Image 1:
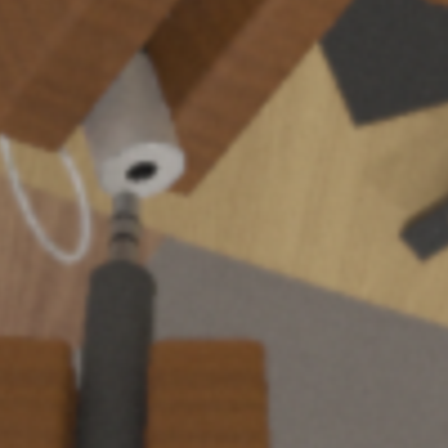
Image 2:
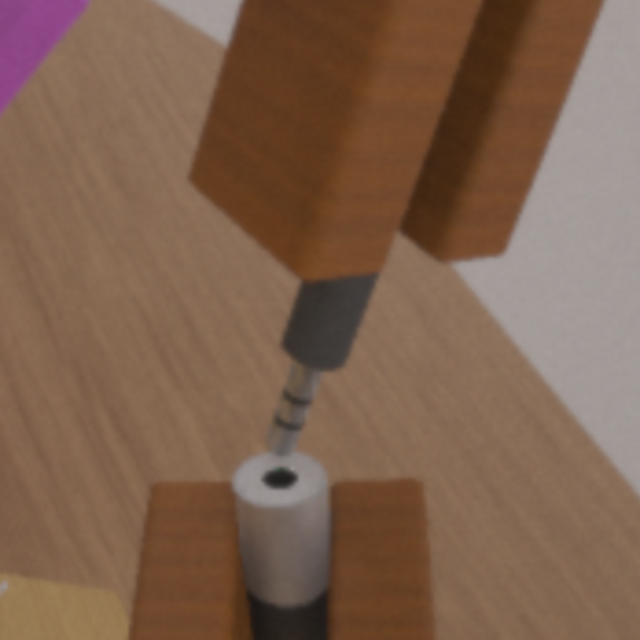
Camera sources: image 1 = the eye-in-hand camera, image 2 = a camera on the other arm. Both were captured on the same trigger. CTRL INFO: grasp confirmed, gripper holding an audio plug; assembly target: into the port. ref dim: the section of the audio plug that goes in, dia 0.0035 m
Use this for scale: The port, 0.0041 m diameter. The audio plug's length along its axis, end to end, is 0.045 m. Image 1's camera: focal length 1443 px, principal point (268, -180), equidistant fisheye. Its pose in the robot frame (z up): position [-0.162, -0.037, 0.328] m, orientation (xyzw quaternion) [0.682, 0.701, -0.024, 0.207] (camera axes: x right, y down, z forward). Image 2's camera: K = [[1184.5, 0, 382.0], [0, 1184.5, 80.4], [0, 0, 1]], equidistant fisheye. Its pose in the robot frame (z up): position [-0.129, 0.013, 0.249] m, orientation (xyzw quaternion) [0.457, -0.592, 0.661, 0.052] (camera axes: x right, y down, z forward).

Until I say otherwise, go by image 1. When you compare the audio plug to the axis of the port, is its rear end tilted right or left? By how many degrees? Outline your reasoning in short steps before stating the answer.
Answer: Leading end at (127, 198)
30 mm back along its center line: (115, 394)
If it were straight, that would be at (196, 417)
The difference has a component of 68.7 px left
At about 9.62 px/mm, that's 68.7 / 9.62 = 7.1 mm
Its rear end leans asin(7.1 / 30) = 14° that way, so its leading end points right
So: Left, 14°
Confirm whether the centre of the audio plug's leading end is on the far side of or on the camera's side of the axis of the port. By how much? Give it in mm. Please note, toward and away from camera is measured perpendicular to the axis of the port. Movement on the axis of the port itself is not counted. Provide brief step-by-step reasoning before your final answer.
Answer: Image 1: leading end at (127, 198), port at (141, 171)
Image 2: leading end at (278, 450), port at (279, 478)
Let g be the gap along the axis, d the offset away from image 1's camera, and s the offset to the right in image 1
s ≈ -2.6 mm
In image 1 it looks 2.6 mm out along the axis: 0.81 g + 0.59 d + 0.01 s = 2.6
In image 2 it looks 0.1 mm across the axis (right is positive): -0.7 d - 0.71 s = 0.1
Solving: g = 1.4 mm, d = 2.5 mm
So: Far side, 2.5 mm
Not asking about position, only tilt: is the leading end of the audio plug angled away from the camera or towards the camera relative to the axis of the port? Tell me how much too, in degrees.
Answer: Away, 14°
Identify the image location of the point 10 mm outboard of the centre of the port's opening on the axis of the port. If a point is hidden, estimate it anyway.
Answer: (163, 239)
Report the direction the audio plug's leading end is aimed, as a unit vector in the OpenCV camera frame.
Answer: [-0.03, -0.47, 0.88]
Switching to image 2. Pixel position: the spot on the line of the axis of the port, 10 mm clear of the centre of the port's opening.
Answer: (274, 406)
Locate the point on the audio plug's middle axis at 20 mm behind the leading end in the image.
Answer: (330, 305)
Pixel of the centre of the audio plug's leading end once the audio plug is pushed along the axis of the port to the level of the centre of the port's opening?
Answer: (278, 459)
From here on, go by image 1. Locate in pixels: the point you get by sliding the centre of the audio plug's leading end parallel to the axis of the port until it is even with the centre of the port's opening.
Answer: (124, 189)
